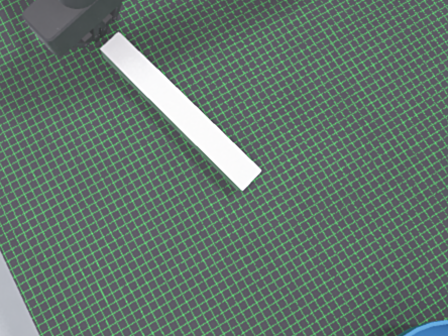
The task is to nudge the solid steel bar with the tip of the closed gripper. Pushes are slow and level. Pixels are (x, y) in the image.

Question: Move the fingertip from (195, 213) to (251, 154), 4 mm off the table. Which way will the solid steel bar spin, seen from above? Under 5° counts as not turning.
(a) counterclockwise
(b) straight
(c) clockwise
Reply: a
